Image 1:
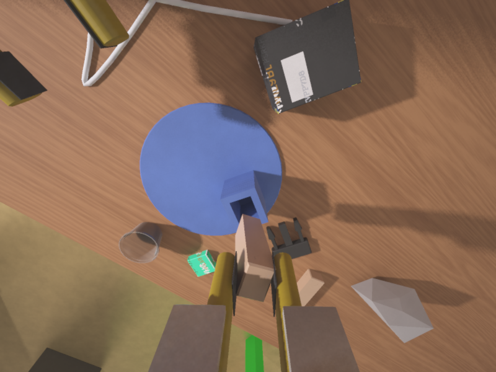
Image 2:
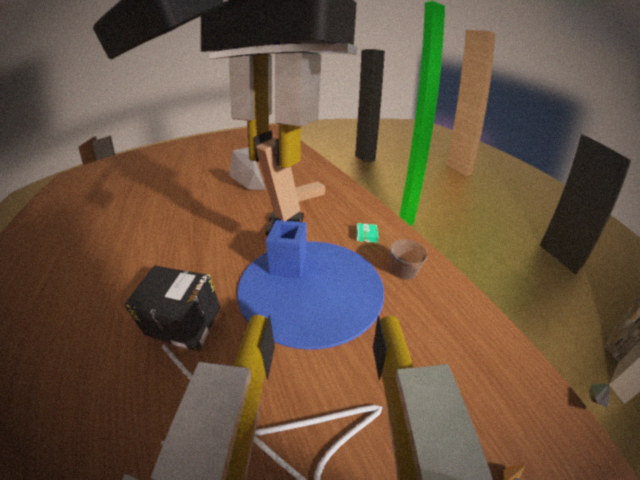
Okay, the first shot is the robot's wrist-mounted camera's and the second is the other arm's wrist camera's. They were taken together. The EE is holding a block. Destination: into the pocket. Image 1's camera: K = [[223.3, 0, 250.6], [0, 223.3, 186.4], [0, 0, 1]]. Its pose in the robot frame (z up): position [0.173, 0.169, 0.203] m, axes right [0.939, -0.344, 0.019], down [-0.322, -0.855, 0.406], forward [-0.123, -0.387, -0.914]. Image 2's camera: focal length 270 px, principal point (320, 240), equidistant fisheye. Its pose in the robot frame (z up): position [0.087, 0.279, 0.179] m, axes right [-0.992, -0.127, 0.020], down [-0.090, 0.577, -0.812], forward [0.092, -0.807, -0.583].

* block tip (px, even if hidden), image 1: (247, 226)
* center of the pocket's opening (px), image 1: (244, 211)
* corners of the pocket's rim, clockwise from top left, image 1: (229, 203), (250, 196), (259, 218), (239, 225)
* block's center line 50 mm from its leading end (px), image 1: (252, 262)
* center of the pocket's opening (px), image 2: (286, 231)
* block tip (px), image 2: (287, 213)
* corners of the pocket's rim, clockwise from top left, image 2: (280, 223), (299, 225), (294, 239), (273, 237)
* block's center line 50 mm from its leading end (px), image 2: (275, 164)
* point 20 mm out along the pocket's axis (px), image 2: (285, 211)
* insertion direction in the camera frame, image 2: [-0.02, 0.81, 0.58]
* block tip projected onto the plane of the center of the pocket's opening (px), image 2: (288, 227)
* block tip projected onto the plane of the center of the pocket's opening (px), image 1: (247, 216)

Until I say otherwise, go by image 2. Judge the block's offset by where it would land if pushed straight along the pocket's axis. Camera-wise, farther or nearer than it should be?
Farther

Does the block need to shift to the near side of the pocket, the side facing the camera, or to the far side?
near

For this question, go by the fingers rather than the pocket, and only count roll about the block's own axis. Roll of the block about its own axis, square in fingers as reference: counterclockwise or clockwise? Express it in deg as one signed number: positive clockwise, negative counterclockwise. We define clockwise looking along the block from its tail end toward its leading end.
18

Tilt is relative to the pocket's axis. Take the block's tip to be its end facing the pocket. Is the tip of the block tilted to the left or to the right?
The tip is tilted to the right.

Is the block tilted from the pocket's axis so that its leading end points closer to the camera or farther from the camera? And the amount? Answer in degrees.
farther, 8 degrees

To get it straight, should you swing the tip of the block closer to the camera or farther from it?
closer

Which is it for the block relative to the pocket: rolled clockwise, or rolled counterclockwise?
clockwise

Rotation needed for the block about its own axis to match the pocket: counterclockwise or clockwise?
counterclockwise

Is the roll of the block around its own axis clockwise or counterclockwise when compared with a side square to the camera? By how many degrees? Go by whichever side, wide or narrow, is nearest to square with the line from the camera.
counterclockwise, 30 degrees
